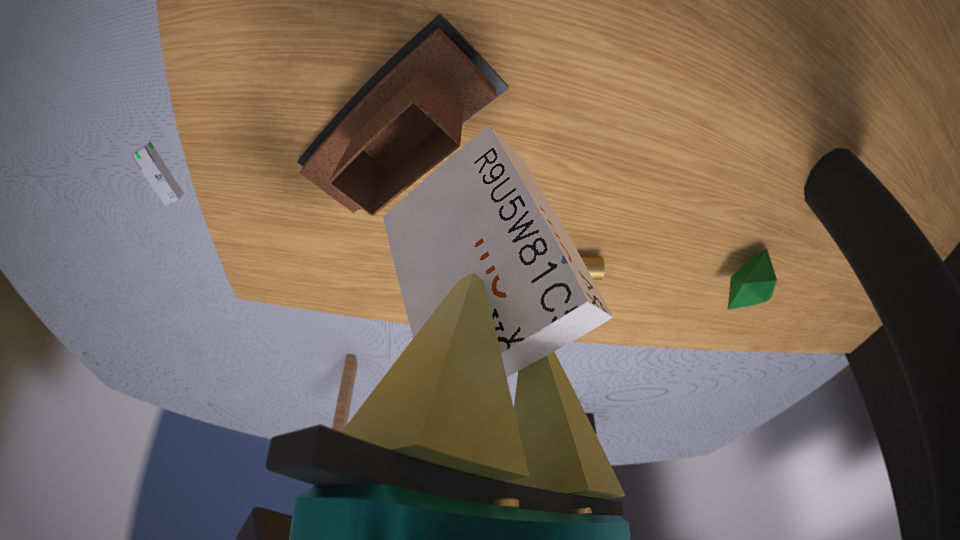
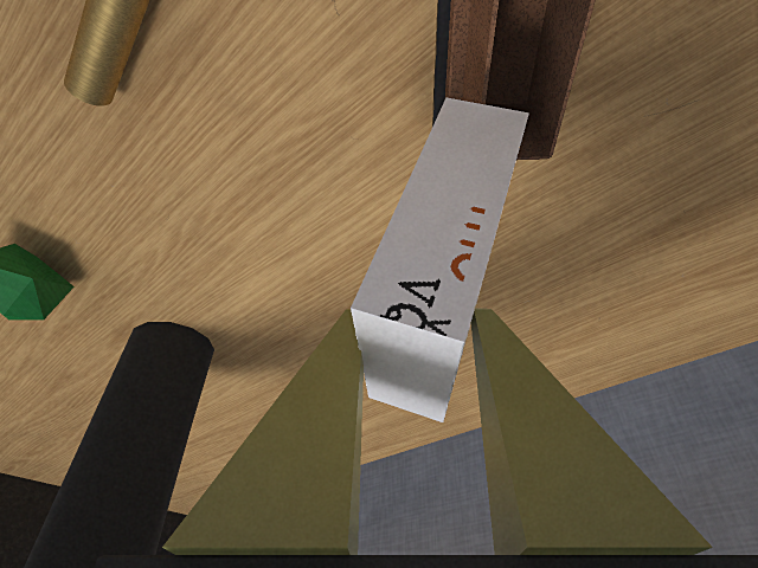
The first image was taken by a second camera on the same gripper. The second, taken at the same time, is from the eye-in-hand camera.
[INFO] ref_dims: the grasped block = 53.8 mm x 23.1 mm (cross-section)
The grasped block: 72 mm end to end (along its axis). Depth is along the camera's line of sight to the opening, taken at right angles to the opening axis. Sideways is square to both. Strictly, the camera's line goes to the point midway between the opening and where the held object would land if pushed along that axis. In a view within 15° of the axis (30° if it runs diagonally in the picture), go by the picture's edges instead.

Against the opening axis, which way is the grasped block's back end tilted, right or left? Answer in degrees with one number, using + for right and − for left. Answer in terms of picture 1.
21
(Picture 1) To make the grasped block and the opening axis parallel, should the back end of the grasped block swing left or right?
Left
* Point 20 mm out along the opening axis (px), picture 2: [543, 111]
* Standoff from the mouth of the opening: 19.3 mm
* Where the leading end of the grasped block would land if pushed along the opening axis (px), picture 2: [467, 144]
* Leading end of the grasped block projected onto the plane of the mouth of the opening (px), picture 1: [454, 159]
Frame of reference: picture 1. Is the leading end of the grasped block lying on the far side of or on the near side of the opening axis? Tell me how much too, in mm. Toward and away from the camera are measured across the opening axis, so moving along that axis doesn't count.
9.1 mm to the near side
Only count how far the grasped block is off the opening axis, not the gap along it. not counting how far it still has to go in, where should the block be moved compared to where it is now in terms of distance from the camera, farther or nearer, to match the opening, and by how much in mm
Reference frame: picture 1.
farther, 9.1 mm
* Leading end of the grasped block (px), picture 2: [474, 176]
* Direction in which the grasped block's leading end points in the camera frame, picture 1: [-0.32, -0.81, 0.50]
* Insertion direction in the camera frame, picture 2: [0.00, -0.74, 0.67]
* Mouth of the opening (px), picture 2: [528, 80]
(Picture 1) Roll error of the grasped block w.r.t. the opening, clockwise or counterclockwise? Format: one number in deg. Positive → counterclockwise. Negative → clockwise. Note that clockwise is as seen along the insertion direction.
-2
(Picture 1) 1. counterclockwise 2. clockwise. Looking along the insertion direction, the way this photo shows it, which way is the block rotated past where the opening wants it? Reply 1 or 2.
2
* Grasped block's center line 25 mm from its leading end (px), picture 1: [471, 234]
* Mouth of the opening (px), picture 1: [389, 164]
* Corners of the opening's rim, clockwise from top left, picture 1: [330, 183], [413, 103], [457, 145], [372, 214]
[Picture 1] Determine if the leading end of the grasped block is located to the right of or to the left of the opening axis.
Right
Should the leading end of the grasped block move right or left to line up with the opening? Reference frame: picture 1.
Left
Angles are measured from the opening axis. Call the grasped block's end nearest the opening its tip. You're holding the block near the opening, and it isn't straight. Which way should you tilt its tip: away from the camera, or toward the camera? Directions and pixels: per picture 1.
away
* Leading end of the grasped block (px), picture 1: [451, 185]
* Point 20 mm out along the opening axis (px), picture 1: [380, 190]
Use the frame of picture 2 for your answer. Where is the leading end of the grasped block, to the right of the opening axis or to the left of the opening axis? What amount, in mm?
24.7 mm left
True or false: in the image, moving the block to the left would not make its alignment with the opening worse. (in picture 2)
False
